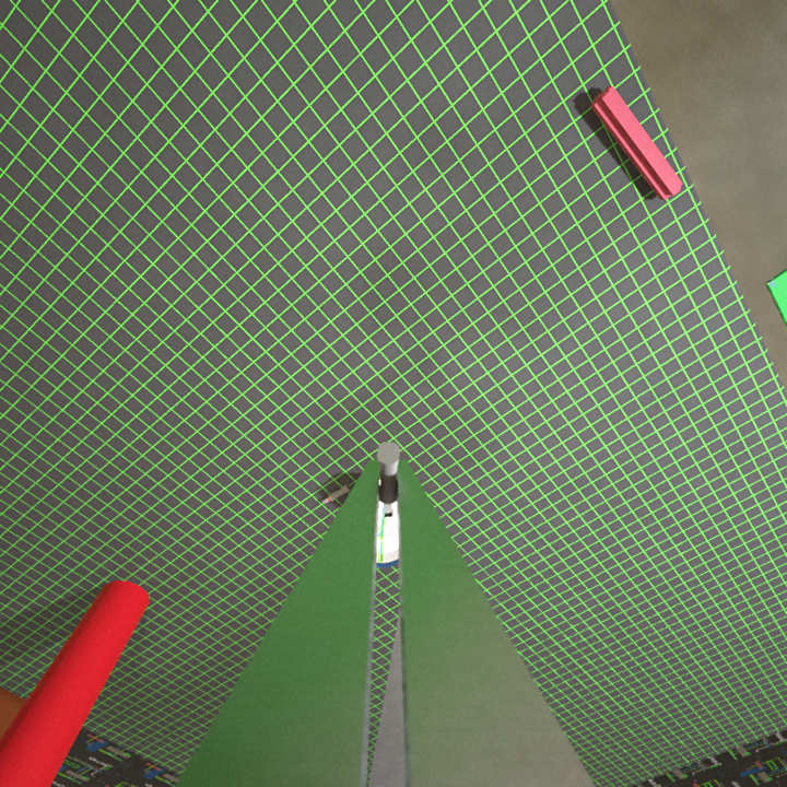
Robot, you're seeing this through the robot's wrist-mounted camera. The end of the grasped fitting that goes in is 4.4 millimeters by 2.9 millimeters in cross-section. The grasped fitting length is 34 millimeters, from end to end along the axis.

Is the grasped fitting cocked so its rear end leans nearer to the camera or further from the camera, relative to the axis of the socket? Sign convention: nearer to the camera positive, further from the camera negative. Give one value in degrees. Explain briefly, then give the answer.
If it were straight, the grasped fitting would be seen about 30° from end-on
It's seen about 30° from end-on
Its rear end leans 30 - 30 = 0°
Answer: 0
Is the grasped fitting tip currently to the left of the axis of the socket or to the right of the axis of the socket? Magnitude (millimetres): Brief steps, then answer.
Tip at (388, 508), socket at (388, 511)
Gap along the axis ≈ 9.4 mm
Pushed straight in, it lands at (388, 521)
Its miss has a component of 0.5 px to the left
Scale that way ≈ 2.6 px/mm
Offset = 0.5 / 2.6 = 0.2 mm
Answer: 0.2 mm left
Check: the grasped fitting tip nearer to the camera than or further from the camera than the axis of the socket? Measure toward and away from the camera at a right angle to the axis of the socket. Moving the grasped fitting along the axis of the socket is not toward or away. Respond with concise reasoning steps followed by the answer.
Tip at (388, 508), socket at (388, 511)
Gap along the axis ≈ 9.4 mm
Pushed straight in, it lands at (388, 521)
Its miss has a component of 9.4 px nearer to the camera
Scale that way ≈ 2.36 px/mm
Offset = 9.4 / 2.36 = 4.0 mm
Answer: Nearer
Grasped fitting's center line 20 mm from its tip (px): (388, 477)
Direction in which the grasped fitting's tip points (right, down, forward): [-0.01, 0.70, 0.72]
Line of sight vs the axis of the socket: 29°
